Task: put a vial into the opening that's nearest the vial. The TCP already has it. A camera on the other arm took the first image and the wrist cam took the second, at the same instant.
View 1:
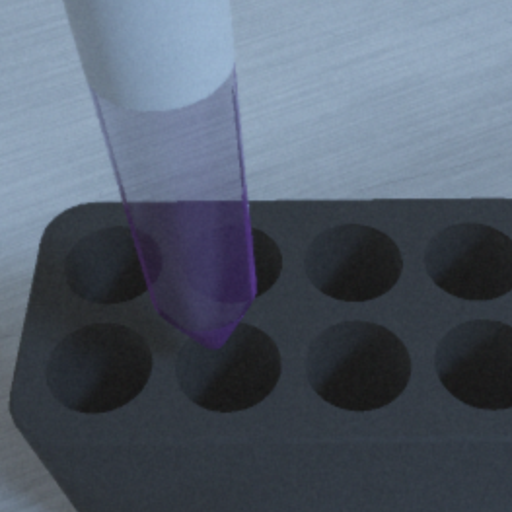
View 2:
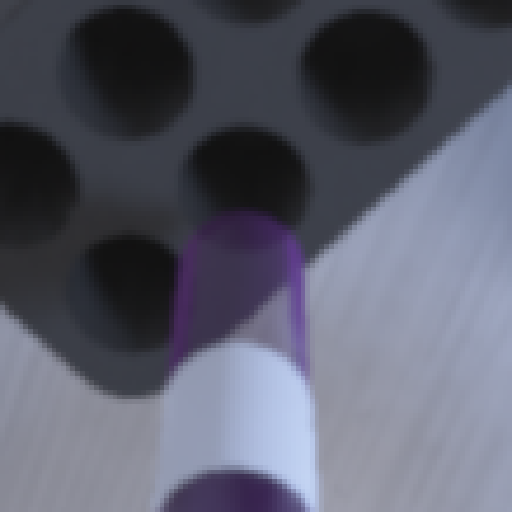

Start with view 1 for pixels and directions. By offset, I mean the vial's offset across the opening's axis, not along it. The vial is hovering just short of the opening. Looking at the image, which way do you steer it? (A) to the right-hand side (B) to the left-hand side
A
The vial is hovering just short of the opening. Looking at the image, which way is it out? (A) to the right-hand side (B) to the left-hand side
B
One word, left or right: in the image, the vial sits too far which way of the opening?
left
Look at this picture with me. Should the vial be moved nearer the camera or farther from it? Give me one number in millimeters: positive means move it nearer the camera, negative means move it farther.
-1.2 mm
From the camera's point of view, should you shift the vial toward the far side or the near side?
The far side
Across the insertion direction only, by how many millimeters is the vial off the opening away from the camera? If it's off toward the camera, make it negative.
-1.2 mm
